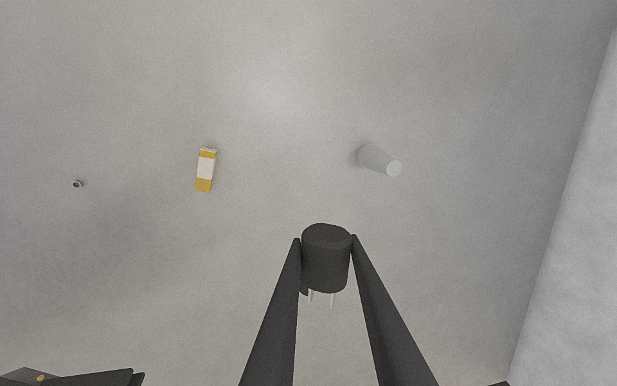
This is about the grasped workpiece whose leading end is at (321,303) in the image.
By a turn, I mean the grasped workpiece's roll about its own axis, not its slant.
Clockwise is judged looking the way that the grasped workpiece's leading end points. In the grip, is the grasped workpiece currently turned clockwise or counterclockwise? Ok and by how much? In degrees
clockwise, 16°
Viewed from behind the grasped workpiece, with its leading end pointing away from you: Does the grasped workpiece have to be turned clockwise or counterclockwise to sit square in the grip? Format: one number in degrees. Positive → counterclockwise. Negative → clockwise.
16
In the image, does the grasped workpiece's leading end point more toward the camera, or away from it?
away
